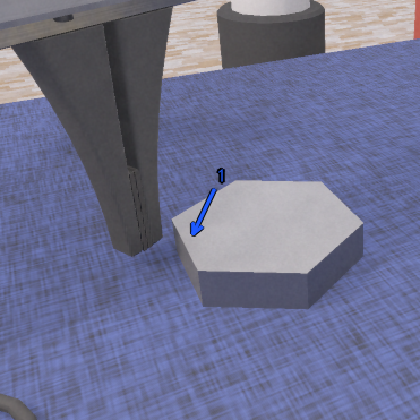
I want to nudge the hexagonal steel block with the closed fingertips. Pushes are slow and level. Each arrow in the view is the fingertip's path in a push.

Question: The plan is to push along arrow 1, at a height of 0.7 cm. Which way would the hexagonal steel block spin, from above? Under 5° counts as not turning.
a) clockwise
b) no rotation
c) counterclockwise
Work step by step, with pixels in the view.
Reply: The push goes from (214, 190) to (193, 233).
In the view, it goes mostly down.
The center of mass is at (268, 237).
The push's line passes left of the center of mass.
Pushing down, left of the center of mass, turns it counterclockwise.
Answer: c
